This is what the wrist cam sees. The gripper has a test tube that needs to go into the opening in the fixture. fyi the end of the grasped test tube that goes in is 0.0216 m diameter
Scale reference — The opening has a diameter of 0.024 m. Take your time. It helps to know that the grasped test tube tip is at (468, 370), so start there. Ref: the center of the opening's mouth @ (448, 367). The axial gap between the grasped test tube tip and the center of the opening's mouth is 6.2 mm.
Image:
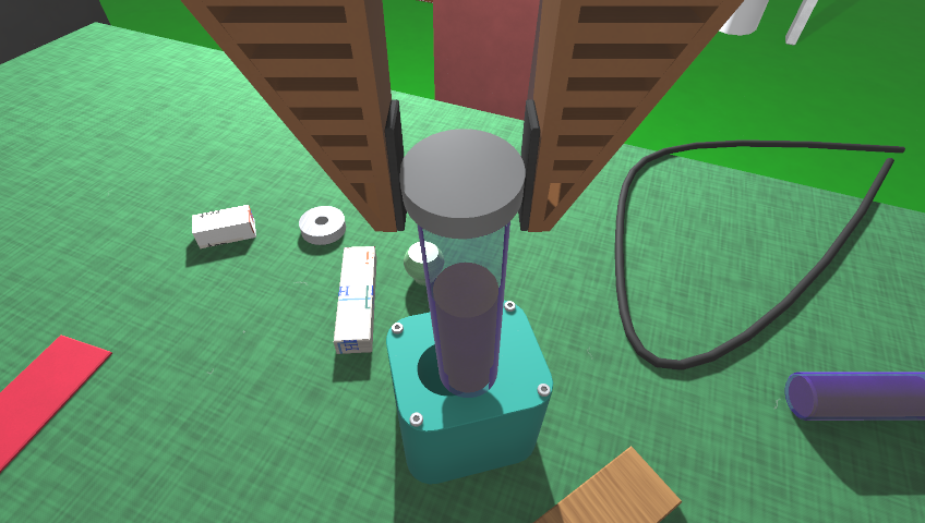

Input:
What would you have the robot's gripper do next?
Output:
Tilt the test tube's tail end 2 degrees right and 7 degrees farther from the camera, pivoting on its tip. Shift the test tube 8 mm left and 5 mm farther from the camera. Then slide it straight in.
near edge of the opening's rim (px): (447, 396)
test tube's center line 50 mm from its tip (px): (466, 300)
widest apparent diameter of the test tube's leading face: 52 px
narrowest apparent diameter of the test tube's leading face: 49 px
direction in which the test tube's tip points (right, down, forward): [0.02, 0.58, 0.81]
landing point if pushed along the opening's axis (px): (467, 379)
